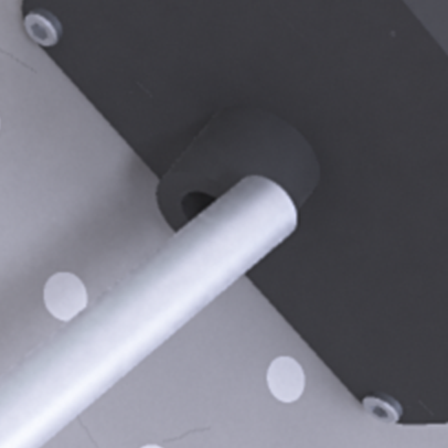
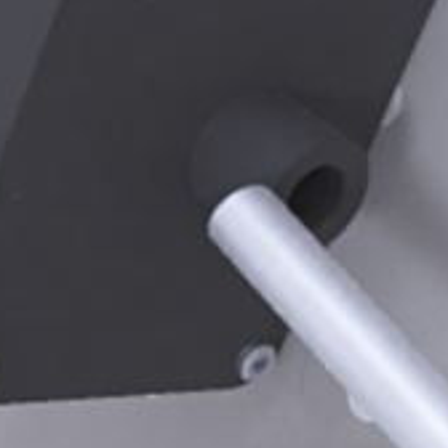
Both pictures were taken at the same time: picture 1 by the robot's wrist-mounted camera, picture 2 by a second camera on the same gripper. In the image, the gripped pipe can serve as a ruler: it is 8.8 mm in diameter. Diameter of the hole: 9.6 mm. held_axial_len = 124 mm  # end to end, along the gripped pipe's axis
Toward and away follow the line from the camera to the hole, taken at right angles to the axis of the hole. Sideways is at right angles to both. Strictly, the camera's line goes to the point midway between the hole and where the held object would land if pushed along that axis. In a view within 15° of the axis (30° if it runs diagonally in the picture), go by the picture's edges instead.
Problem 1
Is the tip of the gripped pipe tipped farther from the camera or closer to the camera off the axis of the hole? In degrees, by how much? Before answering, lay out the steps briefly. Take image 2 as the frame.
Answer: If it were straight, the gripped pipe would be seen about 52° from end-on
It's seen about 57° from end-on
Its rear end leans 57 - 52 = 5° farther from the camera, so its tip points closer to the camera
Answer: closer, 5°
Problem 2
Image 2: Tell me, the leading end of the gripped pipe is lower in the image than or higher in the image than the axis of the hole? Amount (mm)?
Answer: lower, 6.9 mm
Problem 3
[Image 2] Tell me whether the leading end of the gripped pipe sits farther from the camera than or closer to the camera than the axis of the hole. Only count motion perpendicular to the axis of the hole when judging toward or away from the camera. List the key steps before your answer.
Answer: Image 2: tip at (241, 214), hole at (317, 199)
Image 1: tip at (266, 206), hole at (209, 219)
Let g be the gap along the axis, d the offset away from image 2's camera, and s the offset downward in image 2
s ≈ 6.9 mm
In image 2 it looks -5.9 mm out along the axis: 0.8 g + 0.6 d - 0.01 s = -5.9
In image 1 it looks 4.4 mm across the axis (right is positive): -0.68 d - 0.73 s = 4.4
Solving: g = 3.1 mm, d = -13.9 mm
Answer: closer
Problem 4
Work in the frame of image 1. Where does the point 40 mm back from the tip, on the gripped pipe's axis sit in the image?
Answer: (42, 392)
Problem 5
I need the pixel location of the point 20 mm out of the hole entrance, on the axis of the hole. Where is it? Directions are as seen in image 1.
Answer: (128, 321)
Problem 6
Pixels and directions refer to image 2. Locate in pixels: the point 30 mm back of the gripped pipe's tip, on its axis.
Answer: (394, 383)
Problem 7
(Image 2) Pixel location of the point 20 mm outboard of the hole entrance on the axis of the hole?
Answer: (427, 278)
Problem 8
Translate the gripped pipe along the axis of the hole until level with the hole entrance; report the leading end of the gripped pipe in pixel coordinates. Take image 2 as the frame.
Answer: (224, 202)
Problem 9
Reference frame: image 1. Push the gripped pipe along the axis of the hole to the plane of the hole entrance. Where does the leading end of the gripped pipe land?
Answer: (279, 189)
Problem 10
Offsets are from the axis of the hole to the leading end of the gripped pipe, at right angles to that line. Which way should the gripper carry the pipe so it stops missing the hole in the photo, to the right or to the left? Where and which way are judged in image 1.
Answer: It should carry it to the left.
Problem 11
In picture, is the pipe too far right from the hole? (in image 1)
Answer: Yes
